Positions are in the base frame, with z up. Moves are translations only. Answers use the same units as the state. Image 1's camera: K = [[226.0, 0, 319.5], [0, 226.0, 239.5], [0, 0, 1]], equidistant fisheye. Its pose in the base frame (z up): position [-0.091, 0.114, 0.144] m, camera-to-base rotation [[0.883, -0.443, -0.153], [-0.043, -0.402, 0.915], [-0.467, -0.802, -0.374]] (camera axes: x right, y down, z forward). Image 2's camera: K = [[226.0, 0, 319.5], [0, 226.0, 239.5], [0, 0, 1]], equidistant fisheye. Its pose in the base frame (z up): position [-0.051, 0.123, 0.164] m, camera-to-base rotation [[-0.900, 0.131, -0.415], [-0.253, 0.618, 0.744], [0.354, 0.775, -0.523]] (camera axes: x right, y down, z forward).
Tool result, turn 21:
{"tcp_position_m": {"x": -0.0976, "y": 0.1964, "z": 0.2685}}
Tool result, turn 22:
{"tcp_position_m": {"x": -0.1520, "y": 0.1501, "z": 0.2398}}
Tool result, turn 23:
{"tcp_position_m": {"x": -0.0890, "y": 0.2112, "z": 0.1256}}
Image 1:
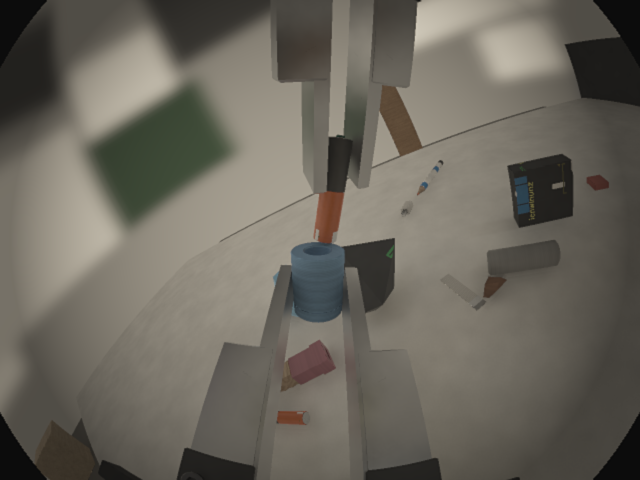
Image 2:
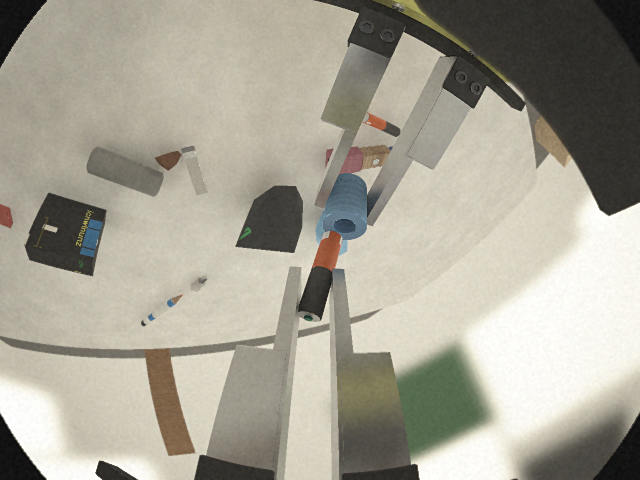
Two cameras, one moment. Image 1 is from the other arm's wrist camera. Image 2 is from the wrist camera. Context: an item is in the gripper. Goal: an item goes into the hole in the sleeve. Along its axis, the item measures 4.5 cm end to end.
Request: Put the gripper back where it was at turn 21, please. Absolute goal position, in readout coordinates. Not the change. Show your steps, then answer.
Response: Now at {"x": -0.0890, "y": 0.2112, "z": 0.1256}
Move by {"x": -0.0086, "y": -0.0148, "z": 0.1429}
x: -0.0890 - 0.0086 = -0.0976
y: 0.2112 - 0.0148 = 0.1964
z: 0.1256 + 0.1429 = 0.2685
Answer: {"x": -0.0976, "y": 0.1964, "z": 0.2685}
